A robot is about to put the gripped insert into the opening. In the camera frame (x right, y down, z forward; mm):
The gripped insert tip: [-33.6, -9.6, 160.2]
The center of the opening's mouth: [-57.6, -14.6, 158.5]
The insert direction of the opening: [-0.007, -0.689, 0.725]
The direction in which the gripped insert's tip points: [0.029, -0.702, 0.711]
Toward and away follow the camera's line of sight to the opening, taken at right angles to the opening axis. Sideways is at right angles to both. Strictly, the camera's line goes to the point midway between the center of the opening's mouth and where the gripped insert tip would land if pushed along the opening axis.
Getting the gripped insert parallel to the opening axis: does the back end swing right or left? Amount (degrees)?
1° right
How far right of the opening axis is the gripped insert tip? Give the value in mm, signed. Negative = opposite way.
24
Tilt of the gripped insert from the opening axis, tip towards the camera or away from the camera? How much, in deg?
2° towards
